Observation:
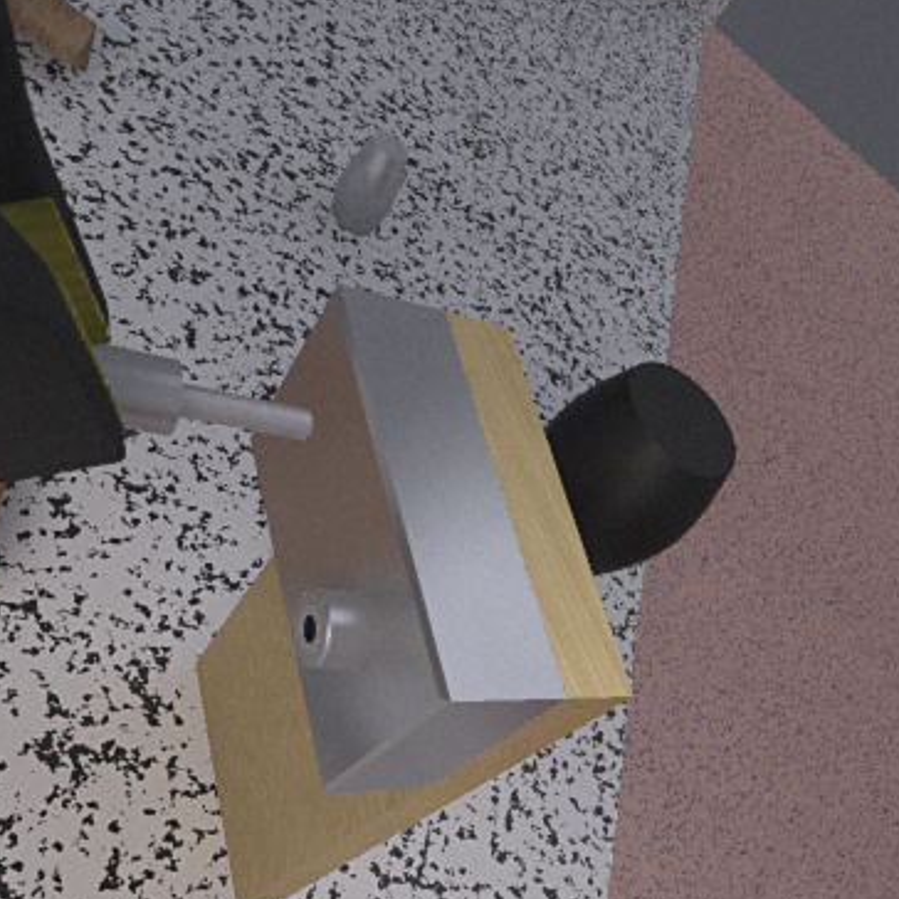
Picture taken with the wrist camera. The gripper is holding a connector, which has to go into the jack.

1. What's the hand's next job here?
Swing the connector's tail end 3° down in the image and 3° toward the camera, pivoting on its leading end. Shift the connector 28.0 mm down in the image and 11.1 mm away from the camera. Then slide it straight in.

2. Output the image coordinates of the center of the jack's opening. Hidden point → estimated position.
[309, 629]

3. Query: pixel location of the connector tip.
[309, 425]

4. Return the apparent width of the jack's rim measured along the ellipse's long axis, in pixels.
29 px

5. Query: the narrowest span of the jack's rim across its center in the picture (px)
13 px

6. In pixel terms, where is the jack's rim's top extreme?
[310, 614]

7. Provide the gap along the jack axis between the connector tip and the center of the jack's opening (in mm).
7.5 mm

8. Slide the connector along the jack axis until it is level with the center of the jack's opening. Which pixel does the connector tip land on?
[359, 433]
